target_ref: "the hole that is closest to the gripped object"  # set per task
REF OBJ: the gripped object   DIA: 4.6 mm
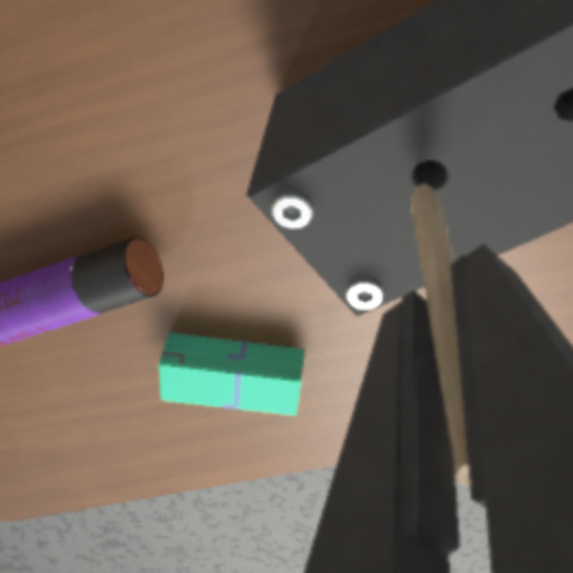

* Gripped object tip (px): (423, 191)
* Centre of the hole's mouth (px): (429, 175)
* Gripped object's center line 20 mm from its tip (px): (440, 275)
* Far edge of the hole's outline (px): (430, 189)
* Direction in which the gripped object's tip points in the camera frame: [-0.09, -0.61, 0.79]
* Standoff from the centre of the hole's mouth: 3.4 mm
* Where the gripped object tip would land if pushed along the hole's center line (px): (422, 179)
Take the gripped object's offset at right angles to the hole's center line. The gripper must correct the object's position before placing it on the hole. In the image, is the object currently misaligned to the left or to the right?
To the left
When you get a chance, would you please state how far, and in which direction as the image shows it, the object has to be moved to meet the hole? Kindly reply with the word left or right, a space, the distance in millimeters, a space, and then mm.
right 1.1 mm
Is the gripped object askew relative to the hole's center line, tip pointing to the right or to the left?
Left
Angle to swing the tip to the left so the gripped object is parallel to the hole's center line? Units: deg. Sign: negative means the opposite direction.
-5
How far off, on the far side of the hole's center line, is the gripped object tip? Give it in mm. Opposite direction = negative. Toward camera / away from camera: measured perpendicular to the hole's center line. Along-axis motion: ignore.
0.6
